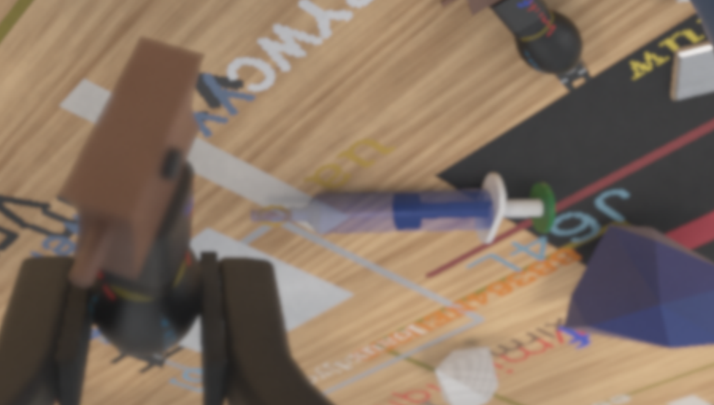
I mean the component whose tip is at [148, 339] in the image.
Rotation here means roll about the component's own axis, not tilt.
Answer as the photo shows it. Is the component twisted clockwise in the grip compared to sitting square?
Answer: Yes

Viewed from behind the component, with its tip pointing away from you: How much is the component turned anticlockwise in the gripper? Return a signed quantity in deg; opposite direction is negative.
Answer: -19

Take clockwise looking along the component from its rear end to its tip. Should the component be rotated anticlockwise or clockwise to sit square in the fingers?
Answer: Anticlockwise
